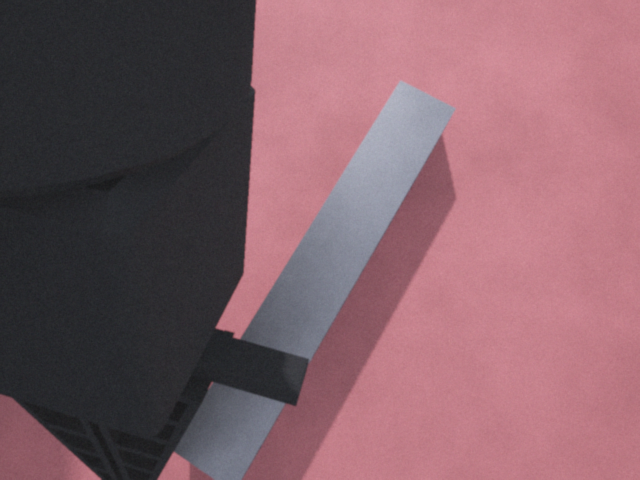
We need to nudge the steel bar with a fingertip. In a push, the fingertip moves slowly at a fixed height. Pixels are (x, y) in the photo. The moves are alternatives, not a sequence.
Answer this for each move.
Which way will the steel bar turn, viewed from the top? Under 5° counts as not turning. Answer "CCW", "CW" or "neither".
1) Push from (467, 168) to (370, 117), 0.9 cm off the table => CCW
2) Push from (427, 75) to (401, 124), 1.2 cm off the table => neither
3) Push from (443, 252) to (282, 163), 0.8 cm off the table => CCW
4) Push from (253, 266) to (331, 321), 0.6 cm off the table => CCW
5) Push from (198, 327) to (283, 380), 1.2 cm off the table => CCW
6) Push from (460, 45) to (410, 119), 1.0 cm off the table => neither
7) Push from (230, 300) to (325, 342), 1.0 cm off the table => CCW
